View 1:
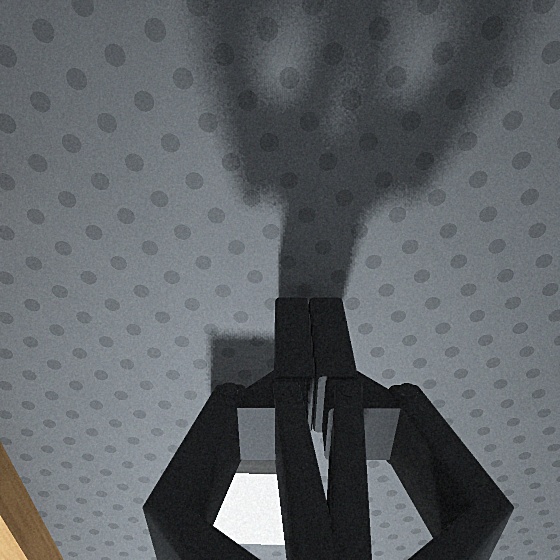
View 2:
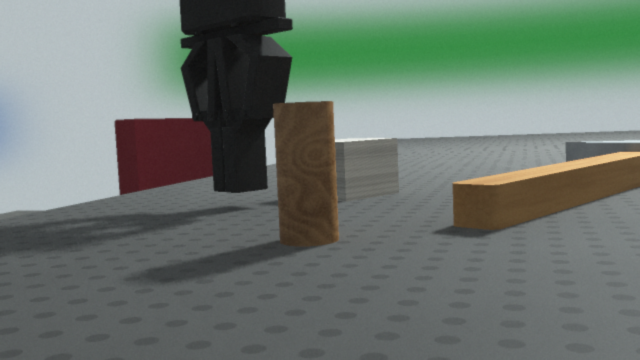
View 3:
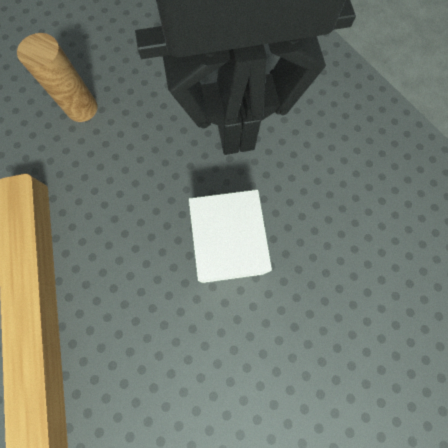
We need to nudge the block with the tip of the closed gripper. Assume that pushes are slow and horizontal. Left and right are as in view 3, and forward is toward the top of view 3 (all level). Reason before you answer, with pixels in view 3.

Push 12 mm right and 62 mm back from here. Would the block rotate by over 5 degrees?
Center of mass: [228, 239]
Path: [236, 137] to [254, 223]
Looking along the push, its line passes 20 mm left of the center of mass.
Pushing on the left turns it clockwise.
Answer: Yes.
